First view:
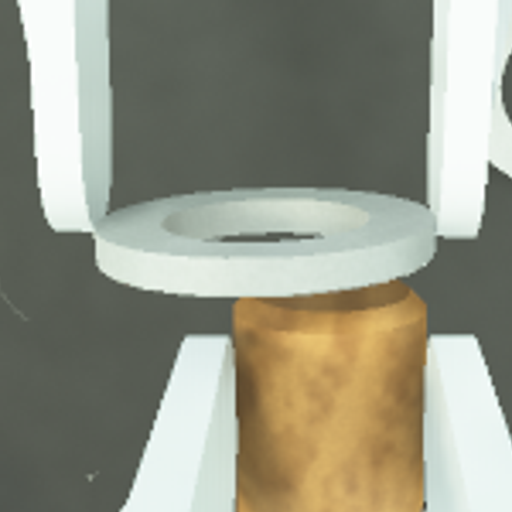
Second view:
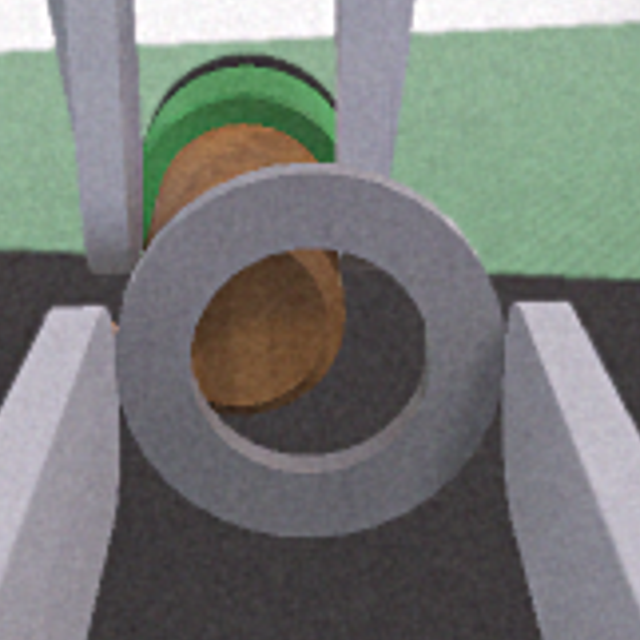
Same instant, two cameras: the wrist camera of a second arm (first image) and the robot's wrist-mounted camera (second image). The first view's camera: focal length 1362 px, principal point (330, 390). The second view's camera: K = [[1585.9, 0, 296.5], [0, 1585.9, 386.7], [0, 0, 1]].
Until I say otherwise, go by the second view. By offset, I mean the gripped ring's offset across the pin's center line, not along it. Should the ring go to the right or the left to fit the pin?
It should go to the left.
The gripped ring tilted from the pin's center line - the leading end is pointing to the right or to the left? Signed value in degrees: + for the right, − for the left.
-1.3
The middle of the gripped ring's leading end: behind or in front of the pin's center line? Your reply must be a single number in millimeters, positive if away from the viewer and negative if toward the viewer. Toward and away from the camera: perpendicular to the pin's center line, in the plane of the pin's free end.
+1.3
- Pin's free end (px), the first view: (330, 290)
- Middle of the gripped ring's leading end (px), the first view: (266, 254)
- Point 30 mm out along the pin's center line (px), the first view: (330, 25)
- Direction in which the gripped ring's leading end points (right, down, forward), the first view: [0.02, 0.95, 0.32]
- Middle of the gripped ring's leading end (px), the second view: (309, 348)
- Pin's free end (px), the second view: (237, 323)
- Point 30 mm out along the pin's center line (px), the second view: (229, 441)
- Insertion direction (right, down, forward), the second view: [-0.01, -0.38, 0.93]
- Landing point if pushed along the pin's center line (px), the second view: (308, 335)
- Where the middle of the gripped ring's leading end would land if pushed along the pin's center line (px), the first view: (267, 287)
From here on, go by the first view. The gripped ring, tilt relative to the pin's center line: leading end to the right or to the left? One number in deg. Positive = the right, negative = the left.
+1.3
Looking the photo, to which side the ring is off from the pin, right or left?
Left
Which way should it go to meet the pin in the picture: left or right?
Right
